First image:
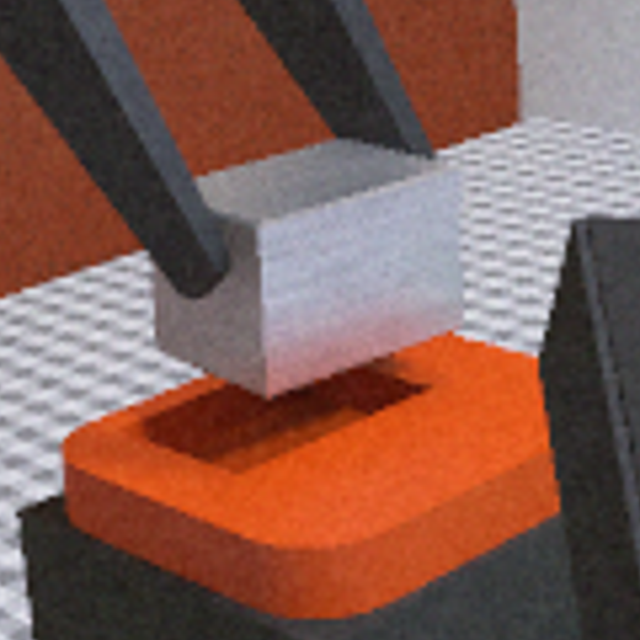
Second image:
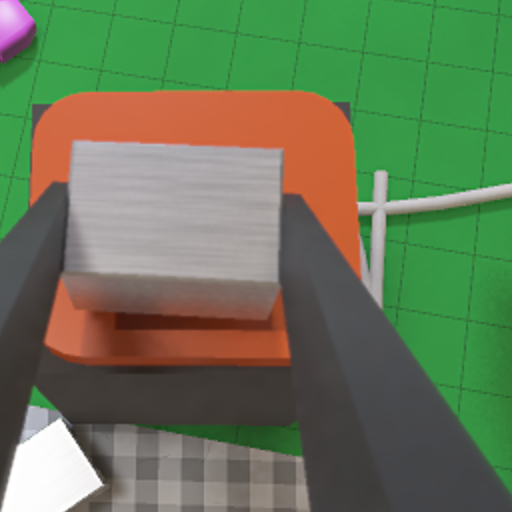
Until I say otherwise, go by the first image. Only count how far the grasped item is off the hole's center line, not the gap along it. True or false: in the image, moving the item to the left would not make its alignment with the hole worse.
True

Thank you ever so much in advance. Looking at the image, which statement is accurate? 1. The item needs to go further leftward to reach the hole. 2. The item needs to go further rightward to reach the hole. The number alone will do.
1

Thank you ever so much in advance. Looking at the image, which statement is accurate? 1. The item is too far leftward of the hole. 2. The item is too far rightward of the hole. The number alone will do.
2

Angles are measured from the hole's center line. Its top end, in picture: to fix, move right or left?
left

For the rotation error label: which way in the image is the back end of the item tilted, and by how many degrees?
Right, 2°

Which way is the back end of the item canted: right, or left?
It's canted right.

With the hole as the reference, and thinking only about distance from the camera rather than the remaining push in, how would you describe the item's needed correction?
Closer to the camera

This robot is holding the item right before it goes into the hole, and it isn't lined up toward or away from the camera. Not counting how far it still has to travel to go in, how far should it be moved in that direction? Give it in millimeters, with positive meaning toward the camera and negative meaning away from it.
+4.6 mm

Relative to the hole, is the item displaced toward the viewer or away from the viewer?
Away from the viewer

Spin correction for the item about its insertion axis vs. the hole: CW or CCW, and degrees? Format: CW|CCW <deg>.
CCW 3

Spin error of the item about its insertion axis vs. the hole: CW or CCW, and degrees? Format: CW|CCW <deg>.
CW 3
